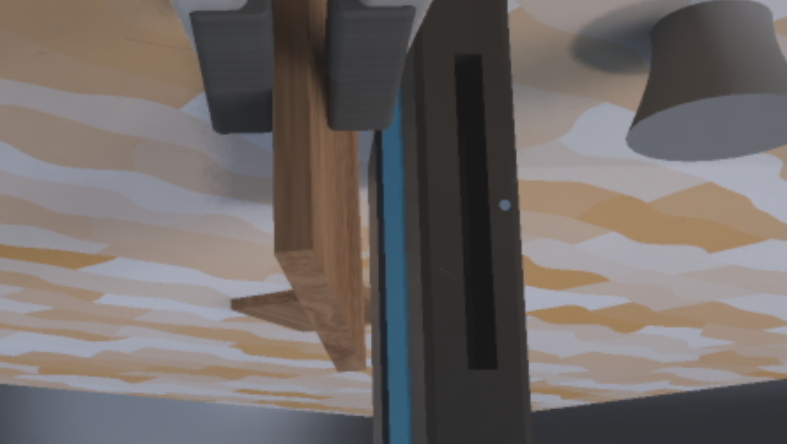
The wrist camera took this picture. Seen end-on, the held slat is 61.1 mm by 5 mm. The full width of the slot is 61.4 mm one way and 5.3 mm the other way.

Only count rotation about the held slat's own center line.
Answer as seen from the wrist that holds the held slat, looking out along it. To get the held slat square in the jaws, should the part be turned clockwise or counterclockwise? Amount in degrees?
0.4° counterclockwise
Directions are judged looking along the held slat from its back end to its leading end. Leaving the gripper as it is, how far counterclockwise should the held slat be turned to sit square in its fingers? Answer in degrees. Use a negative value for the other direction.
+0.4
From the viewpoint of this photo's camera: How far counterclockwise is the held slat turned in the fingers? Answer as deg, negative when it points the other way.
-0.4
